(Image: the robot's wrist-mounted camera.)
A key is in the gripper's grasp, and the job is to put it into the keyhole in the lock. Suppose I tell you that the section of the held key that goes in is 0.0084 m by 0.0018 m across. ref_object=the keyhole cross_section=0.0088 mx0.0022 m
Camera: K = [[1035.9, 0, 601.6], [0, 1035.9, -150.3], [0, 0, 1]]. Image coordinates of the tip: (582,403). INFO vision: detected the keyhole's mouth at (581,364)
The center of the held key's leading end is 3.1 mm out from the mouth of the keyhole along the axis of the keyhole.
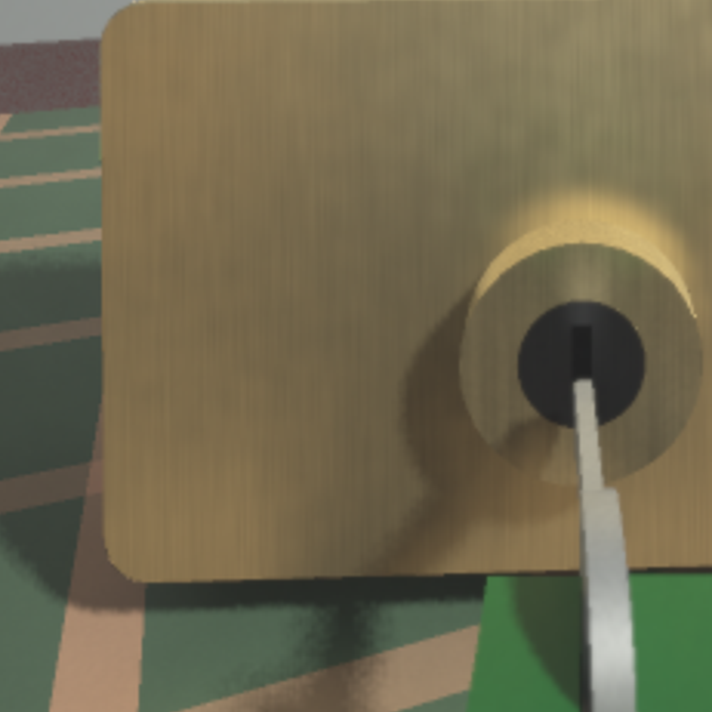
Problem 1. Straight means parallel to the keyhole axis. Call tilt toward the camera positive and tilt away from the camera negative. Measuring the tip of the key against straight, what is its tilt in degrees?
+2.4°
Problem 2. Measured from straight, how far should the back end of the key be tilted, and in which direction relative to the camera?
2.4°, toward the camera
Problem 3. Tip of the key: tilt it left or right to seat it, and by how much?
Right by 2.0°
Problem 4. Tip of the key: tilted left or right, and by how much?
Left by 2.0°
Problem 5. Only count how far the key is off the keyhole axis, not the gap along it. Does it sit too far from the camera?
Yes.
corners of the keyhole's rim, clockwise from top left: (571,325), (591,324), (591,403), (572,403)
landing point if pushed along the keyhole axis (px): (581,389)
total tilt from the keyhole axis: 3.1°
